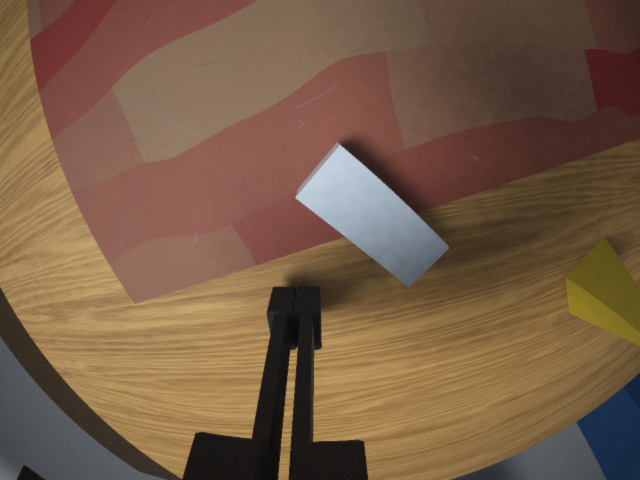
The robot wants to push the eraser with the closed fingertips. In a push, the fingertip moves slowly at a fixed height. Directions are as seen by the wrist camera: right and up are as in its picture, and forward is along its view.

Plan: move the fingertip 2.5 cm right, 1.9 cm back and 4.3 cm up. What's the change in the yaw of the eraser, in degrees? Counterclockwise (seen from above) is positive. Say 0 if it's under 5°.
-49
